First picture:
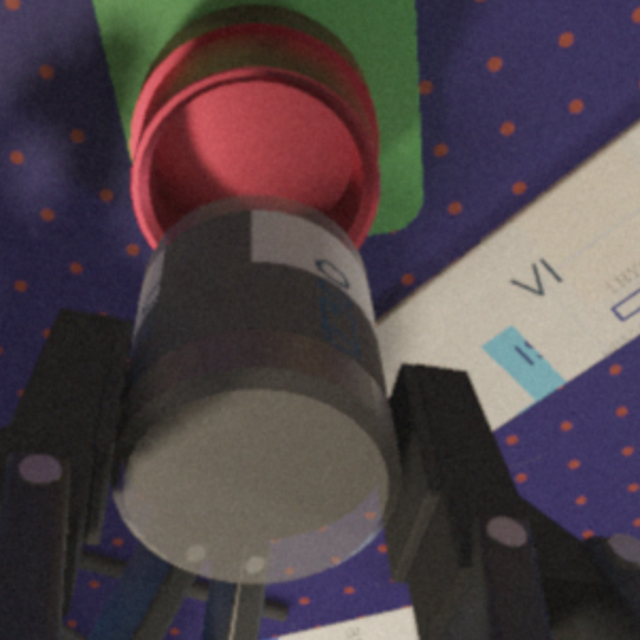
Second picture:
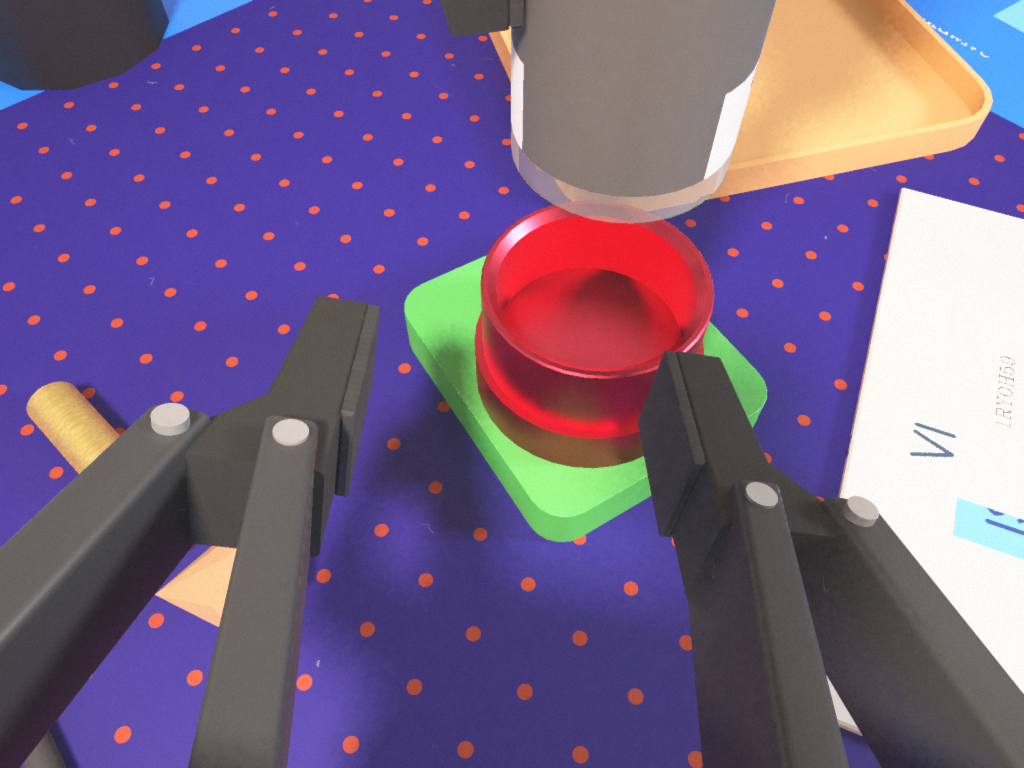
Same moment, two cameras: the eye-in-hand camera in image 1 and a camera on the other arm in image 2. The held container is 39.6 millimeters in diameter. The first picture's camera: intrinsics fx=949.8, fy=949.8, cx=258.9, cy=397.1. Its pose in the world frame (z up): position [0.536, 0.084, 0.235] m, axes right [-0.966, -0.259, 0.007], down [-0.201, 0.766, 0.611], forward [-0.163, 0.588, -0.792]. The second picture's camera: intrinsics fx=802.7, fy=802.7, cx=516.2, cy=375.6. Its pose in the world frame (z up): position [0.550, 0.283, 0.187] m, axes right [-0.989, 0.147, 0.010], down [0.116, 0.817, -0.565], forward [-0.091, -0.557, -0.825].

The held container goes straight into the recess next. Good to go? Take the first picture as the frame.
Yes. It's lined up and straight, so slide it straight in.
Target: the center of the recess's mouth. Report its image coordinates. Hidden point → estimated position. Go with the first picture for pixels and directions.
[255, 192]
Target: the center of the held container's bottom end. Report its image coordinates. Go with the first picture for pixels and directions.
[255, 291]
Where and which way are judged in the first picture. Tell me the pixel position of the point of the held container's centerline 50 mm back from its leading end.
[256, 480]
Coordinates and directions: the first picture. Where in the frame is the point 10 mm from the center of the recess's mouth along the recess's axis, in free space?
[255, 214]
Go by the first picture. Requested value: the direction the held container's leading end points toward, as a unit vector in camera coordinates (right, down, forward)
[-0.01, -0.61, 0.79]
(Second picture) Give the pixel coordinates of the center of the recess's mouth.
[597, 281]
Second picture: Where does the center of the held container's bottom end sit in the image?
[618, 154]
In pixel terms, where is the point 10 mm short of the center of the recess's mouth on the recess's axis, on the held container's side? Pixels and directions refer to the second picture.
[601, 250]
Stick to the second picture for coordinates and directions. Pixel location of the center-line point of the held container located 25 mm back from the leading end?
[635, 29]
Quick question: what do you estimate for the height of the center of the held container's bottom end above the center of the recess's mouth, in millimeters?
37 mm
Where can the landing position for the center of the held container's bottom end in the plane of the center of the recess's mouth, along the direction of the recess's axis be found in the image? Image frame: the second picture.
[599, 285]
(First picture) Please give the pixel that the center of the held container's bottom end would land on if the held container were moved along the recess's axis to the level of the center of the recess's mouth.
[254, 199]
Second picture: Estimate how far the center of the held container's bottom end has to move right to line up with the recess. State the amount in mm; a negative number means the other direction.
-1
